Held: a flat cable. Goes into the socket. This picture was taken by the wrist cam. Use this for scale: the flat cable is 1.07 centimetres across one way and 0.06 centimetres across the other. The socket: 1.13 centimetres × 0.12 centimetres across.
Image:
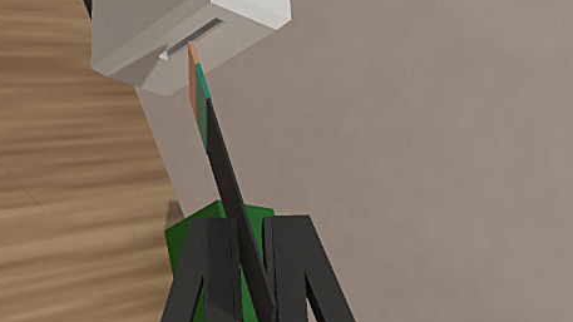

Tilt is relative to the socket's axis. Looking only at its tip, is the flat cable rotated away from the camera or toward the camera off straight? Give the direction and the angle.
Away from the camera, 15°
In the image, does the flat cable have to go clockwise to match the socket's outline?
Yes.
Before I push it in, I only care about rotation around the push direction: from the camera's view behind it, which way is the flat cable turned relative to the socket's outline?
Counterclockwise
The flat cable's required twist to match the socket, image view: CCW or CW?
CW
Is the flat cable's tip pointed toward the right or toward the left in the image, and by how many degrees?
Toward the left, 11°
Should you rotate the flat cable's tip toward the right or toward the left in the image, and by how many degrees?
Toward the right, 11°
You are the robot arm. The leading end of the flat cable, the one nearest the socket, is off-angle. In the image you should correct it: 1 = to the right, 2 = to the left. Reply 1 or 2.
1
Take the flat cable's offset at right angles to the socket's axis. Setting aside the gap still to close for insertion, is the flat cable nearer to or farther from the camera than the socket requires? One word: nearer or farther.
farther
